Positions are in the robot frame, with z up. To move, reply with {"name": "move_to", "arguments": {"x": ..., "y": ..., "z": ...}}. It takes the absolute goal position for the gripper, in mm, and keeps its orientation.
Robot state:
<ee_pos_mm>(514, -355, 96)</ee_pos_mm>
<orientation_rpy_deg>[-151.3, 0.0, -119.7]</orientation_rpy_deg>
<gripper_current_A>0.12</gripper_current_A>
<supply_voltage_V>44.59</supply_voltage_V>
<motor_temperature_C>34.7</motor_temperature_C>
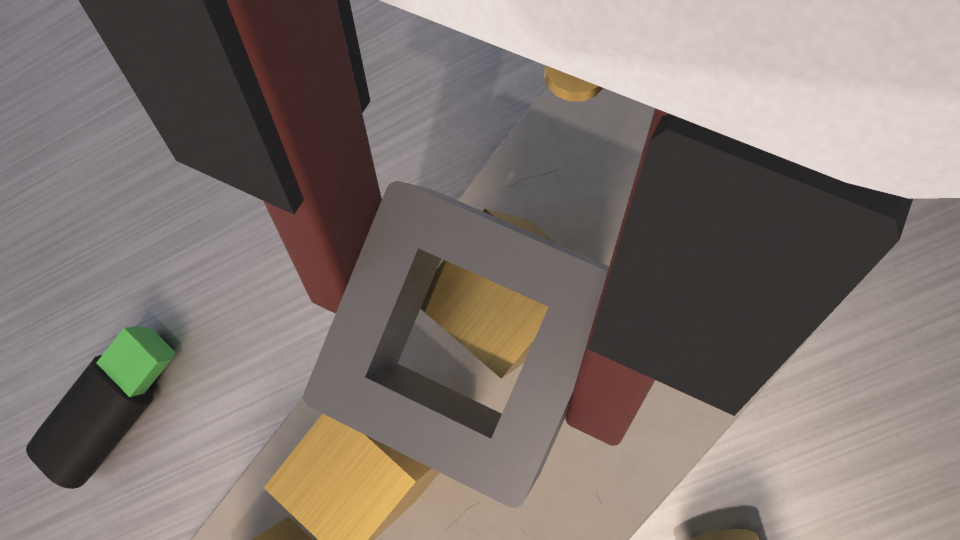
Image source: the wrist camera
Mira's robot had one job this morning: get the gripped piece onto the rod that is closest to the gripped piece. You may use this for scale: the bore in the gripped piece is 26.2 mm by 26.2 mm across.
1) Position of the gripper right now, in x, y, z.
(514, -355, 96)
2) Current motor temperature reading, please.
34.7 C
